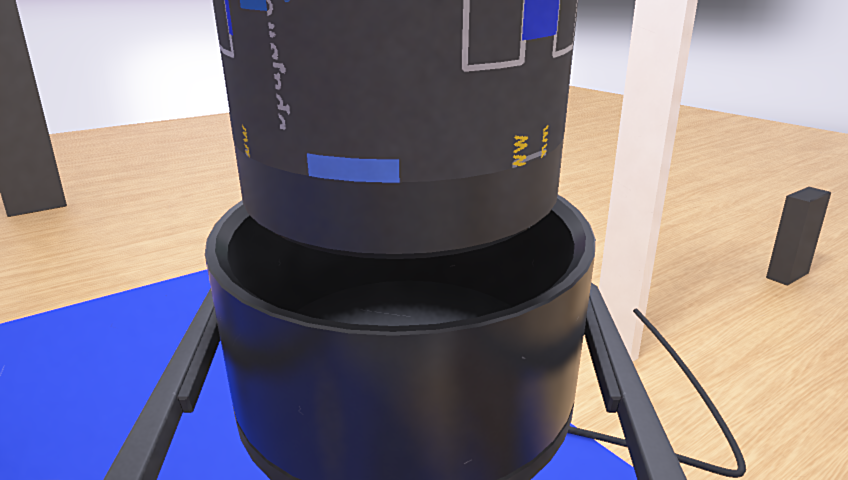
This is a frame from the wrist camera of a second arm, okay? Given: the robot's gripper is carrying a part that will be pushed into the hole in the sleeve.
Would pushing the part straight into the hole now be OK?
Yes. It's lined up and straight, so guide it straight in.
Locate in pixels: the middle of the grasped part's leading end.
(401, 190)
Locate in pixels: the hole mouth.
(402, 222)
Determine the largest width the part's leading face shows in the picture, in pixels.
291 px
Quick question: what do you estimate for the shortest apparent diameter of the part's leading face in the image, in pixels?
112 px
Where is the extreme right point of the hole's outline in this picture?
(569, 219)
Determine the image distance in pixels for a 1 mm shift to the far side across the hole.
2.0
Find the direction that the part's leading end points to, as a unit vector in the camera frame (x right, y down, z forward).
[0.00, 0.89, 0.45]
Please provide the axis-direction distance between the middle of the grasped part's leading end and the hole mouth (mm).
7.3 mm
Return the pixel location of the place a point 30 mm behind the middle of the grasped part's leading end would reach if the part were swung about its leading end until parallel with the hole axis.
(398, 39)
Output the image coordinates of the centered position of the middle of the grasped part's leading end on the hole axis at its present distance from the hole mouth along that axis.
(401, 190)
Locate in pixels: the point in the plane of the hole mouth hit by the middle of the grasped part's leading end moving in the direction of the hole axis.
(402, 222)
